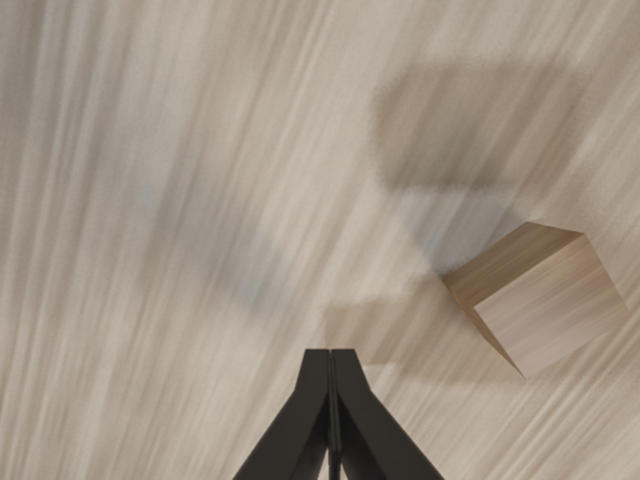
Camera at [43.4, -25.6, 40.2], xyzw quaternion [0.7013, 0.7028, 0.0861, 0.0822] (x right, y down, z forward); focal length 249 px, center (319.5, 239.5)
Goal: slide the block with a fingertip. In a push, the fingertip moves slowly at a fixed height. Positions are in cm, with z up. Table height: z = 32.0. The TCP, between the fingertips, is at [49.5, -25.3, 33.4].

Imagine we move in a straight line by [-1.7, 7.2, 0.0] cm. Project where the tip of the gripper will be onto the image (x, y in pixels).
[563, 328]

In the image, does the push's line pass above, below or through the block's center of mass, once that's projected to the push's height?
Below it

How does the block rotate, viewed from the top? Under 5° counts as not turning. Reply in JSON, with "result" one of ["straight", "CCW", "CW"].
{"result": "CCW"}
